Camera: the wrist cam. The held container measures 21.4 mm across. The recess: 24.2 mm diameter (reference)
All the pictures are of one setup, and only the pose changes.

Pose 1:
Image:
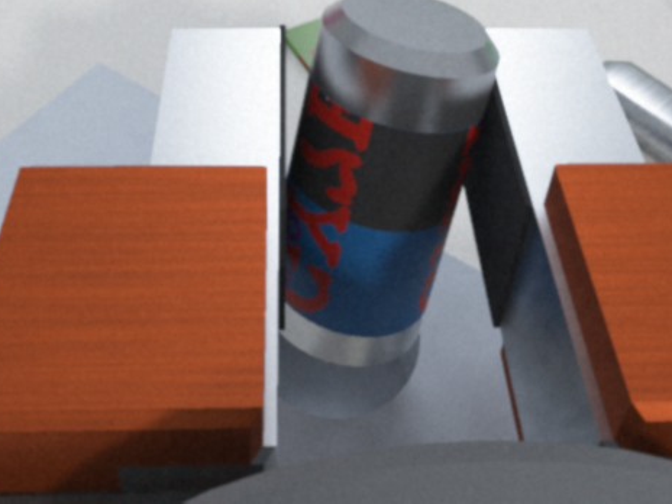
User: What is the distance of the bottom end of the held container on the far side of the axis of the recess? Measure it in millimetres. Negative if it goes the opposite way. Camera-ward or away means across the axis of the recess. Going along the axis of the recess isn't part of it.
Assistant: -2.4
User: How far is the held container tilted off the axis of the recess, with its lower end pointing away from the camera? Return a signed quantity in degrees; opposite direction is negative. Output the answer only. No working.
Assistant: -18.2
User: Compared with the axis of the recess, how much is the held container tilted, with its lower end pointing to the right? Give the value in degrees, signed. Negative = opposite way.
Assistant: -8.0
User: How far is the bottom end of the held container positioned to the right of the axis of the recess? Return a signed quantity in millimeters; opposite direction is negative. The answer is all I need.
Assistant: 0.3

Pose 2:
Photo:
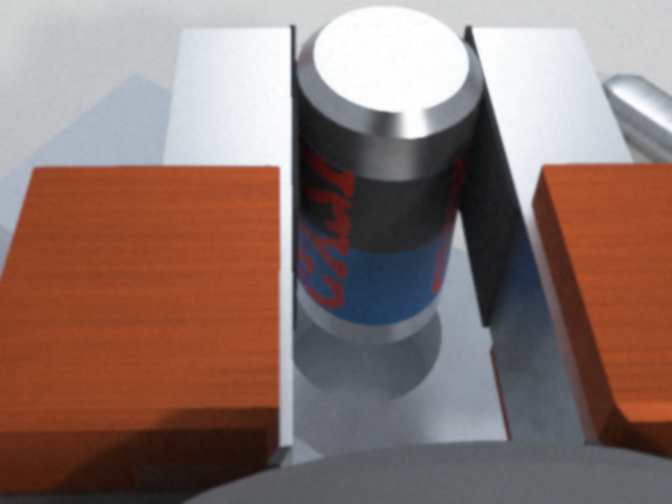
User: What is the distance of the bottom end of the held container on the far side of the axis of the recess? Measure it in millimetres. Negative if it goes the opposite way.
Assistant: 0.0
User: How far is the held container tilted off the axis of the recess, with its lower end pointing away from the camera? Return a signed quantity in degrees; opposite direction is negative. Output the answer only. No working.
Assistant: 0.0
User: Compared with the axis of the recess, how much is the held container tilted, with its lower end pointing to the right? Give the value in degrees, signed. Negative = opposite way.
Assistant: 0.0
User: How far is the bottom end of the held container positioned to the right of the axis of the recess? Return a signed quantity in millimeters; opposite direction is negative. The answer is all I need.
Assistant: 0.0

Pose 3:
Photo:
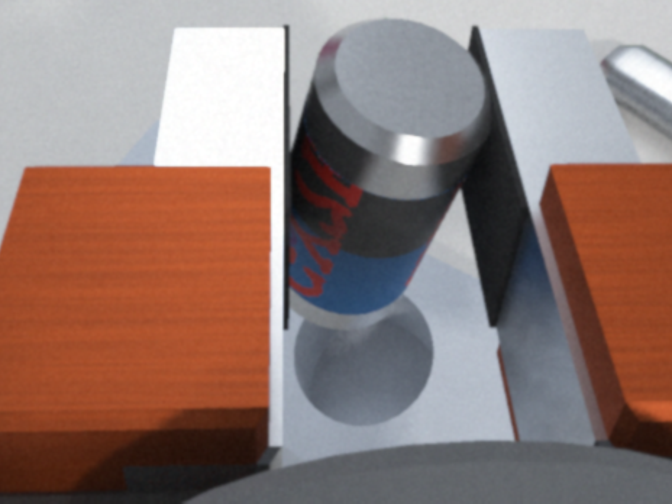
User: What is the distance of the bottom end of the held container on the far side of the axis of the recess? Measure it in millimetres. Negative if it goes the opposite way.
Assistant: 0.6
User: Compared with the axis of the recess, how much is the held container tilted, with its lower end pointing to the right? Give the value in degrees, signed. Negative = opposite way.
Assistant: -19.8

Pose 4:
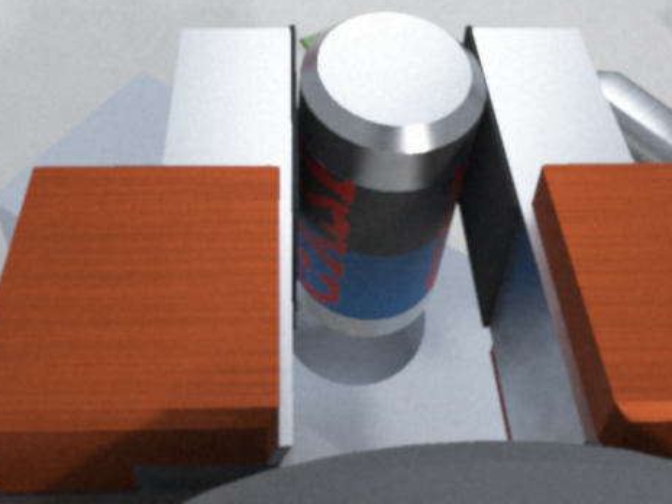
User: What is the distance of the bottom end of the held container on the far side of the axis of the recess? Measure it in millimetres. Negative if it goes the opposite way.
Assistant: -5.0
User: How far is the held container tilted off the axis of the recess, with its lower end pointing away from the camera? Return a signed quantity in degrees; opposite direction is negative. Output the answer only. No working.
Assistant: 1.1
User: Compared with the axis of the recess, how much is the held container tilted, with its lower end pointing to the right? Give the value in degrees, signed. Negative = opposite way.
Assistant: -1.6

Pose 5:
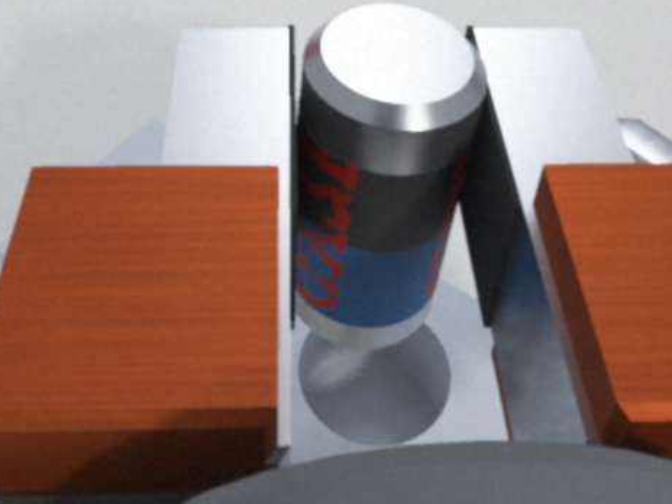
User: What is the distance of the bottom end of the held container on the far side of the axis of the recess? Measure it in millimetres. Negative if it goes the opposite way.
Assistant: -0.9
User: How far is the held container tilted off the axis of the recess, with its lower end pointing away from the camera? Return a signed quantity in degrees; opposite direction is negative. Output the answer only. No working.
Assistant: -0.8
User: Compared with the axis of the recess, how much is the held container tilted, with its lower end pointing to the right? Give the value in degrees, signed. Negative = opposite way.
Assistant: -2.7
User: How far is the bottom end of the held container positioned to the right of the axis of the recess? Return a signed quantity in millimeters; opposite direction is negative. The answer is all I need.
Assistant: -3.8

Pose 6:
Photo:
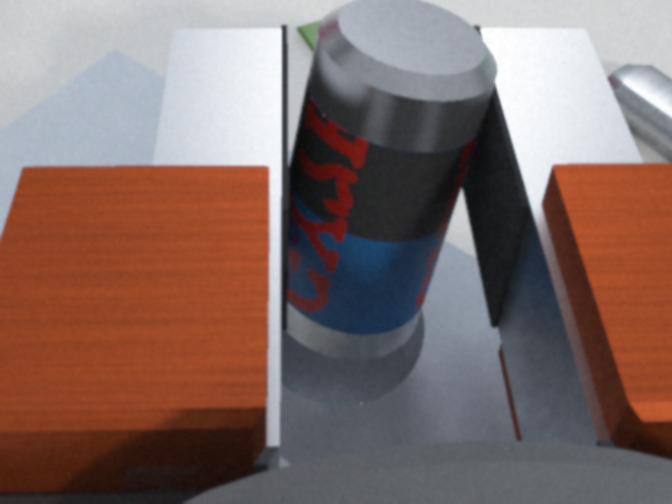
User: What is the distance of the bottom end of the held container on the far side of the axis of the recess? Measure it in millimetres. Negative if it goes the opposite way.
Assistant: 0.1
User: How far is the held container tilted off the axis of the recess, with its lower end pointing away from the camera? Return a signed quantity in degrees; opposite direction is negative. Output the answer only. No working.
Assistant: -11.0
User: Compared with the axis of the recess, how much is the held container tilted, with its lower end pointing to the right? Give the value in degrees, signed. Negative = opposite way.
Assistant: -7.8
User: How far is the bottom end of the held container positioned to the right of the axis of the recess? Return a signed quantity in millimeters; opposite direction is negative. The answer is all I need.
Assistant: -0.1

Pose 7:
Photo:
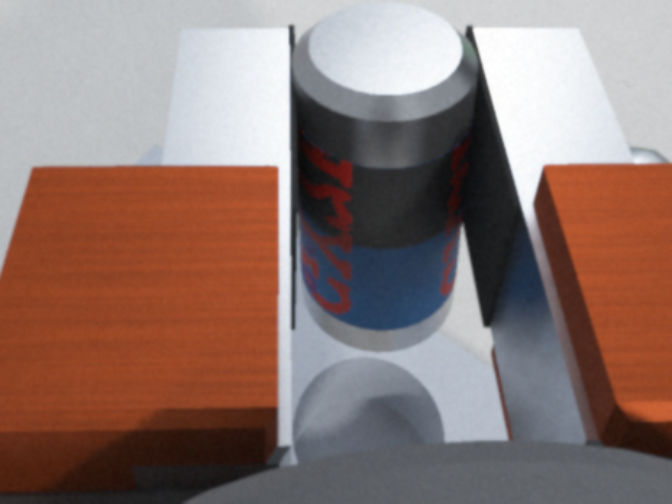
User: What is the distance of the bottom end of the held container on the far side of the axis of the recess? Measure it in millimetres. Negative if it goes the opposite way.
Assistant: 6.8
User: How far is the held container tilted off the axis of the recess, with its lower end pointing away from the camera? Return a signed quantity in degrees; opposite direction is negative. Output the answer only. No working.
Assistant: -7.1
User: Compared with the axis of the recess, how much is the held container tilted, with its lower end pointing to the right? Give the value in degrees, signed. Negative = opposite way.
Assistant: 4.0
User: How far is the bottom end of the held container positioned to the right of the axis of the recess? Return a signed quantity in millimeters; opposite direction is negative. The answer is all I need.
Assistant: -1.8

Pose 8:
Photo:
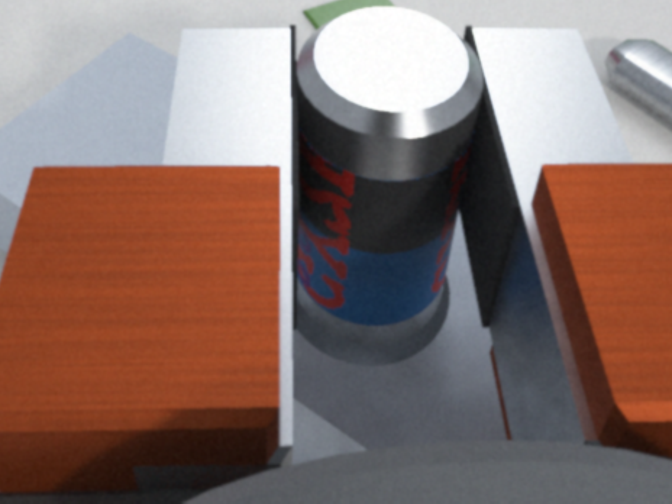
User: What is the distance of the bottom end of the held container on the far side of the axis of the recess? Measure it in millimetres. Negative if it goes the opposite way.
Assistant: 0.4
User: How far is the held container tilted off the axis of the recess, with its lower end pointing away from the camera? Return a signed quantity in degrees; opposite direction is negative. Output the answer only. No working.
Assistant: -0.1
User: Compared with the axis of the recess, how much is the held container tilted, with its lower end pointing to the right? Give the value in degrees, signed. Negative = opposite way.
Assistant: 0.0
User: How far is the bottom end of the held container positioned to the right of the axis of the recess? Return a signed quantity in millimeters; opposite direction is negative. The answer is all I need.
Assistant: 0.1
